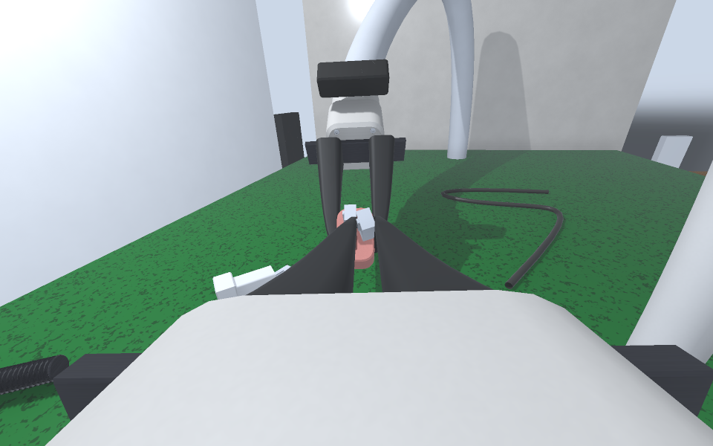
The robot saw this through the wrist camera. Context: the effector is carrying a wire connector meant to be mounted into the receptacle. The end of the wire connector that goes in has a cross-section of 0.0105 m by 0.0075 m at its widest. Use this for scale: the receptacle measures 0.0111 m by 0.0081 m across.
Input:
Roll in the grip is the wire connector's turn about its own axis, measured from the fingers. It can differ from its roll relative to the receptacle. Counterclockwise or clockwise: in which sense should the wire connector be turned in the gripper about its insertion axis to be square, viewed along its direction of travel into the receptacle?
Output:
Clockwise

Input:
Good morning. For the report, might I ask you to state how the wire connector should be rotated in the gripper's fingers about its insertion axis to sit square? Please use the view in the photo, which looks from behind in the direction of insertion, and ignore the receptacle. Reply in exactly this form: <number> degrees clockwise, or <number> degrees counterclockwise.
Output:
17 degrees clockwise

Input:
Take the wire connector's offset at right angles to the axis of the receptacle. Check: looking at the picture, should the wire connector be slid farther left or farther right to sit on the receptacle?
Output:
Farther left

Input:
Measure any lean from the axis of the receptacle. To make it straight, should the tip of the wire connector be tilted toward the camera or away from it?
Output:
The tip should be tilted 5° toward the camera.

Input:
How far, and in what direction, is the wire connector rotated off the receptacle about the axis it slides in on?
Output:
17 degrees counterclockwise

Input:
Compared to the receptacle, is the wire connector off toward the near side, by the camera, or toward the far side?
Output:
Toward the near side, 1.5 mm.

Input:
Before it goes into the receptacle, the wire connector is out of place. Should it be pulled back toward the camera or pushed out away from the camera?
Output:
Pushed out
